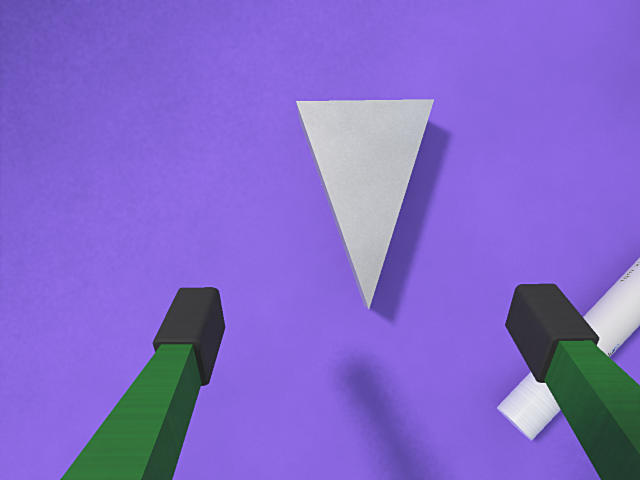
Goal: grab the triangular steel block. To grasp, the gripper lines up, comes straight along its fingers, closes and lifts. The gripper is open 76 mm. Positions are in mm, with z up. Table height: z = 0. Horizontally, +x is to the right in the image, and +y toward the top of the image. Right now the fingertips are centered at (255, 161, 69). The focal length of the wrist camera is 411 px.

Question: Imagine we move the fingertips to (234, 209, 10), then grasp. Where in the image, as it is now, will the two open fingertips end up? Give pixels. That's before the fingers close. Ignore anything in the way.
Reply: (207, 180) and (388, 177)

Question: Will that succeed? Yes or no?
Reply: No
